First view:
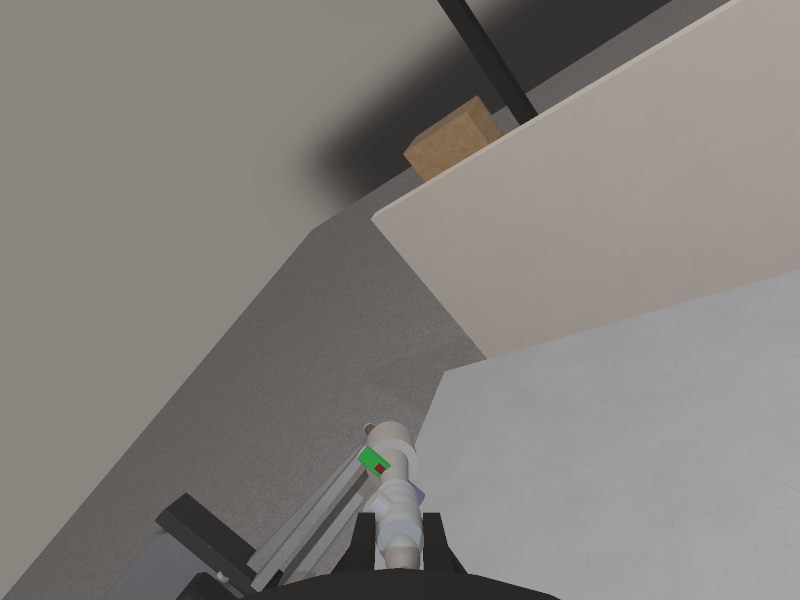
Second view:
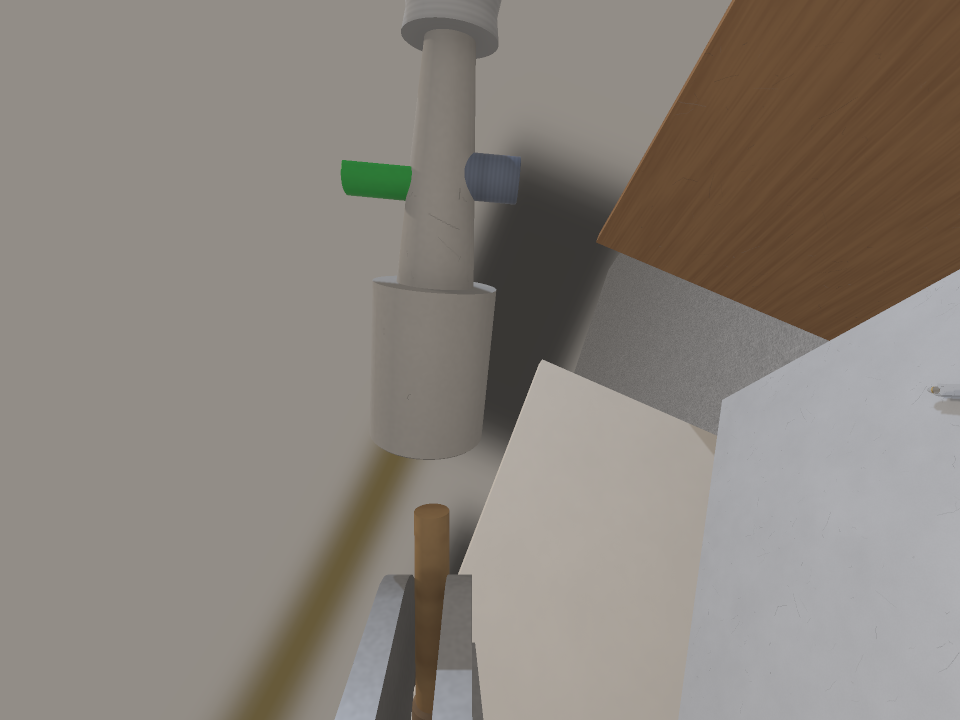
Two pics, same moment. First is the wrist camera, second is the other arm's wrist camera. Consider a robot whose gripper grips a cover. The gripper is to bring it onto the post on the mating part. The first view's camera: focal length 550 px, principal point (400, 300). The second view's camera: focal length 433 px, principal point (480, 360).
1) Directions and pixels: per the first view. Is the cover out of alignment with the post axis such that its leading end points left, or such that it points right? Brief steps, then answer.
Leading end at (390, 444)
50 mm back along its center line: (396, 499)
If it were straight, that would be at (407, 458)
The difference has a component of 11.3 px left
At about 3.72 px/mm, that's 11.3 / 3.72 = 3.0 mm
Its tail end leans asin(3.0 / 50) = 3° that way, so its leading end points right
So: right
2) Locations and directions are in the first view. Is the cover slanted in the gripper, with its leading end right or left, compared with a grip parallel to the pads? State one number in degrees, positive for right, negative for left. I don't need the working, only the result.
-3
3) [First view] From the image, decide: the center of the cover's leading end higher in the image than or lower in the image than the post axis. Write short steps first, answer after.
Leading end at (390, 444), post at (387, 445)
Gap along the axis ≈ 11.8 mm
Pushed straight on, it lands at (387, 441)
Its miss has a component of 3.5 px up in the image
Scale that way ≈ 2.73 px/mm
Offset = 3.5 / 2.73 = 1.3 mm
So: higher
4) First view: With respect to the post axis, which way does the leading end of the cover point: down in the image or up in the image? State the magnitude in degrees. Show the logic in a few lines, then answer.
Leading end at (390, 444)
50 mm back along its center line: (396, 499)
If it were straight, that would be at (407, 458)
The difference has a component of 40.9 px down in the image
At about 3.9 px/mm, that's 40.9 / 3.9 = 10.5 mm
Its tail end leans asin(10.5 / 50) = 12° that way, so its leading end points up in the image
So: up, 12°
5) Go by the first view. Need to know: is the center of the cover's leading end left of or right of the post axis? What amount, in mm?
left, 0.1 mm
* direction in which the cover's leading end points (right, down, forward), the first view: [-0.05, -0.03, 1.00]
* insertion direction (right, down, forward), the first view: [-0.11, 0.18, 0.98]
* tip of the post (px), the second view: (431, 510)
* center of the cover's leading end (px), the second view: (426, 432)
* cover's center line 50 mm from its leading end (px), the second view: (449, 45)
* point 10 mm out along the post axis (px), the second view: (431, 445)
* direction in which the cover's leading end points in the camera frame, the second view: [-0.09, 0.95, 0.29]
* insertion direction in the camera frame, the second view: [-0.01, 1.00, 0.09]
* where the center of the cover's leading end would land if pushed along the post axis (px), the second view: (426, 508)
